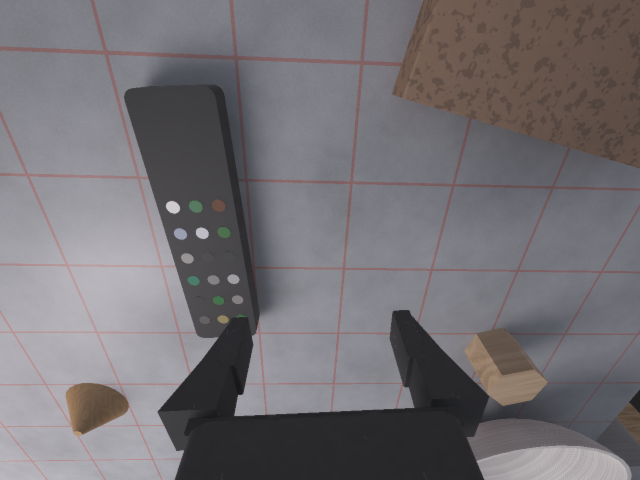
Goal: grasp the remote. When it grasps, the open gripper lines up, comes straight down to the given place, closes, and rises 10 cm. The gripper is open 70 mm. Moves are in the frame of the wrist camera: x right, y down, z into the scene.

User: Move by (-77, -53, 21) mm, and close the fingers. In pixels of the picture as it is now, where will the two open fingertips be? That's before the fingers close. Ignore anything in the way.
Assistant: (123, 226) and (246, 221)

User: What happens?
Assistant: It's held firmly, and lifts cleanly.

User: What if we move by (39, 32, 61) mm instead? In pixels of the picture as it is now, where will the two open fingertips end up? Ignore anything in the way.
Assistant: (325, 351) and (426, 346)

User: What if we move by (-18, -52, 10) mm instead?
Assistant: (221, 227) and (352, 222)

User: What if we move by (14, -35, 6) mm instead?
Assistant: (279, 260) and (414, 254)
